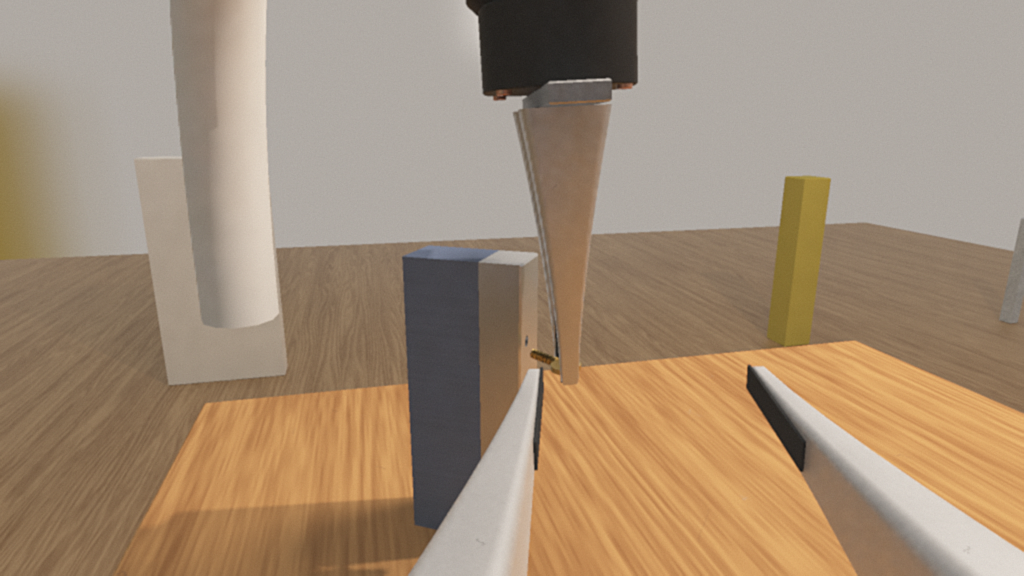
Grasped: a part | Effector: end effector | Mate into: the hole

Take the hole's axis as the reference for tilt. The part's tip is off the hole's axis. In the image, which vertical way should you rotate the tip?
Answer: Down
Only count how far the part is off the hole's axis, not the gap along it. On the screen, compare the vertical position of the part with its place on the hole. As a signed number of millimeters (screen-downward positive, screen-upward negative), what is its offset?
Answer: +5 mm
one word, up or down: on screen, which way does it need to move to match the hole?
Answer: up
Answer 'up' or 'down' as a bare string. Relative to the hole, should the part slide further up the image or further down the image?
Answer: up
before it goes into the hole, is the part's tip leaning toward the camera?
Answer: no
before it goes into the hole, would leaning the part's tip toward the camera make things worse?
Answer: no
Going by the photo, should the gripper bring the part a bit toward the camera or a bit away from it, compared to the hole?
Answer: A bit away from the camera, 4 mm.
